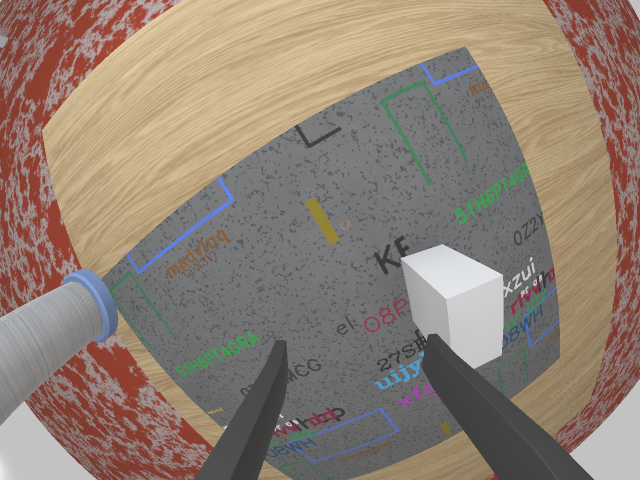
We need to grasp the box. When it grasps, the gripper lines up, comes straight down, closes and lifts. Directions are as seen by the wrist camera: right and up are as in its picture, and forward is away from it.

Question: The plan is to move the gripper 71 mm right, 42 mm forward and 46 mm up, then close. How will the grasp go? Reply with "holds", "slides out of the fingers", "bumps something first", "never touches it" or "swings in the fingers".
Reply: holds

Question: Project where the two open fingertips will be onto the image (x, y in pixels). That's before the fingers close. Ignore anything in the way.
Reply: (397, 267) and (487, 263)

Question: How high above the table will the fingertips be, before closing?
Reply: 45 mm
